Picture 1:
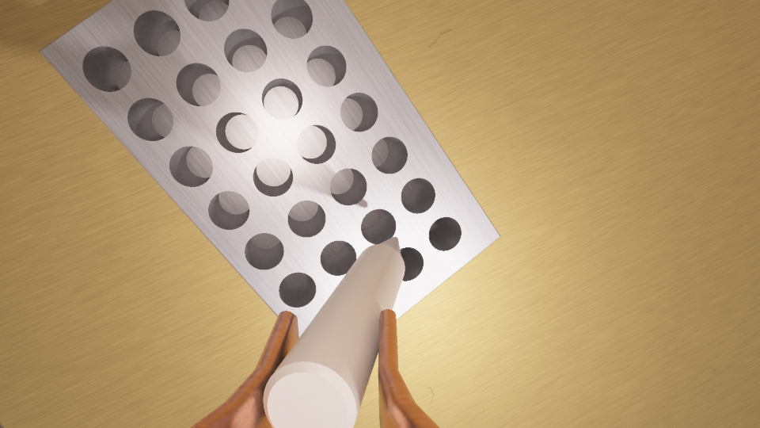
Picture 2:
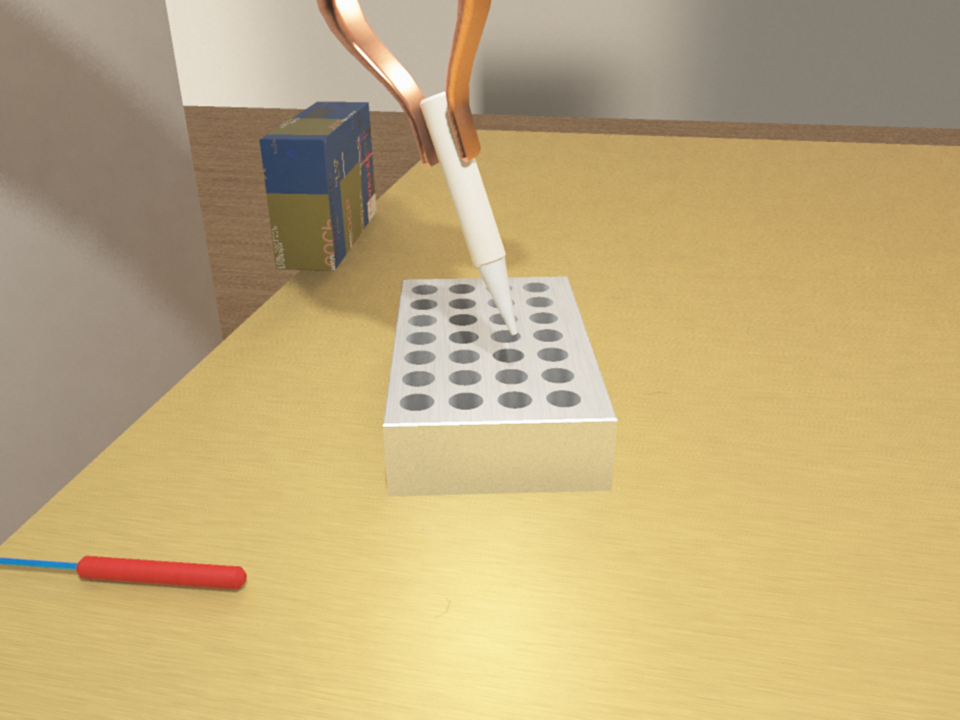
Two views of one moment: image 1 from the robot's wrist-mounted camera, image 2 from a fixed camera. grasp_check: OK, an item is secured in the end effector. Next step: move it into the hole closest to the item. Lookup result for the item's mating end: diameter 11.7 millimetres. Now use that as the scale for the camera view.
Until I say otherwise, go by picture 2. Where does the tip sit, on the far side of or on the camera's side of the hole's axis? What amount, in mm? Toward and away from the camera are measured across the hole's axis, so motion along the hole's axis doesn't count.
0.9 mm to the camera's side

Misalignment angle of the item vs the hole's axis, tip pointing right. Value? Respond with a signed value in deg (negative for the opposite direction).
+18.4

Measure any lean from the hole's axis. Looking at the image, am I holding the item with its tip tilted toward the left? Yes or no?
No

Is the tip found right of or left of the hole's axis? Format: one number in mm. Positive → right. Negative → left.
+0.9

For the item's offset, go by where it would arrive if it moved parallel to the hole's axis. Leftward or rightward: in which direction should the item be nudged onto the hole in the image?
Leftward

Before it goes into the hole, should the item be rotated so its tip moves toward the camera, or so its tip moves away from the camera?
It should be rotated so its tip moves away from the camera.

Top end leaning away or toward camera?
away
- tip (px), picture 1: [395, 239]
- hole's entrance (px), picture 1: [378, 226]
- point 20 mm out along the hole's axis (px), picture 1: [391, 239]
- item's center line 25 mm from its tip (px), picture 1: [384, 260]
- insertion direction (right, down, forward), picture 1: [-0.22, -0.18, 0.96]
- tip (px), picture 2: [514, 333]
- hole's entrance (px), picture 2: [511, 376]
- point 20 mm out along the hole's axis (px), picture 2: [511, 332]
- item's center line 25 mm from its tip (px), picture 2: [494, 274]
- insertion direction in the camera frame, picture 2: [0.01, 0.89, 0.46]
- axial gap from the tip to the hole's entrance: 20.0 mm
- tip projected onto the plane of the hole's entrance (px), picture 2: [513, 377]
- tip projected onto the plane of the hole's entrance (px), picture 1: [381, 227]

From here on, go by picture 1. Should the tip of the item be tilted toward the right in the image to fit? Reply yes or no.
no

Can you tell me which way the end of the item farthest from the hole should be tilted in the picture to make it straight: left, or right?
Right

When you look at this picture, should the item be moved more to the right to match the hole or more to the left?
left

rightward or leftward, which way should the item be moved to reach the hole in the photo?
leftward
